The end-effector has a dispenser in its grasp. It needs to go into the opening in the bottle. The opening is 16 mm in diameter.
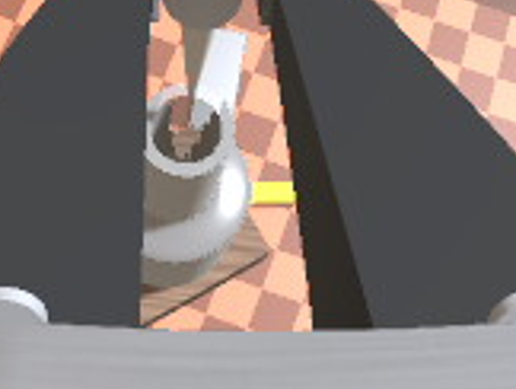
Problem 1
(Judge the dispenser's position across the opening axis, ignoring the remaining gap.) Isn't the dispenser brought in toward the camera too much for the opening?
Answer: No

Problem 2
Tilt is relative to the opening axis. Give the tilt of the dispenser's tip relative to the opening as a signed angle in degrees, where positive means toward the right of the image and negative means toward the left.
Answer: +2°

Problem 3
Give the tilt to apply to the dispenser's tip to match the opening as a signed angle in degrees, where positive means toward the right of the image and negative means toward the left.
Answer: -2°
